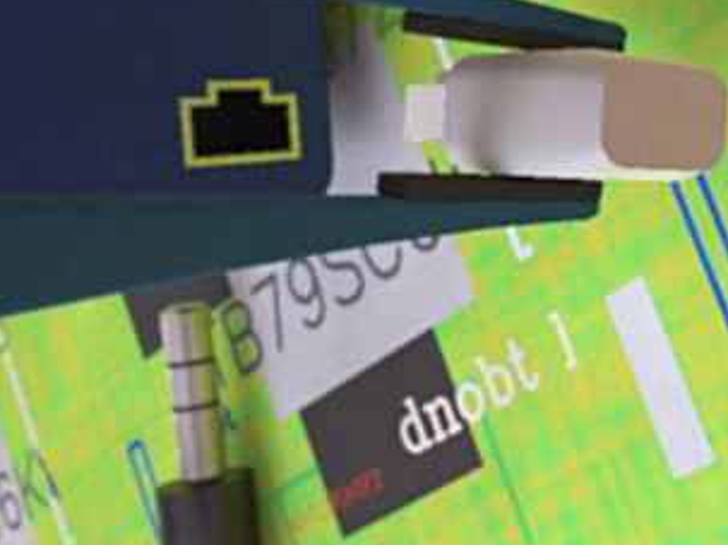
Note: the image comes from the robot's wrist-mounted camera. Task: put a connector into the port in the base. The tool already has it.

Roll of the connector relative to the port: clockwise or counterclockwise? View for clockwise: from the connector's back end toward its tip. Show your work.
Across its tip, its midline runs from (451, 150) to (455, 81)
Matched to the port, that would run from (455, 150) to (451, 81)
So it's rolled about 7° clockwise
=> Clockwise
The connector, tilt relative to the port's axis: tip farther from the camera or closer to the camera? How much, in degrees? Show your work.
If it were straight, the connector would be seen about 34° from end-on
It's seen about 28° from end-on
Its back end leans 34 - 28 = 6° closer to the camera, so its tip points farther from the camera
=> Farther, 6°
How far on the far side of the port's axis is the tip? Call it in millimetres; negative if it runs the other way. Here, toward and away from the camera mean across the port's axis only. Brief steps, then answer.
Tip at (453, 115), port at (242, 129)
Gap along the axis ≈ 43.6 mm
Pushed straight in, it lands at (250, 116)
Its miss has a component of 7.7 px farther from the camera
Scale that way ≈ 8.01 px/mm
Offset = 7.7 / 8.01 = 1.0 mm
=> 1.0
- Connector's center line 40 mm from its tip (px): (655, 117)
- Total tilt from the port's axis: 7°
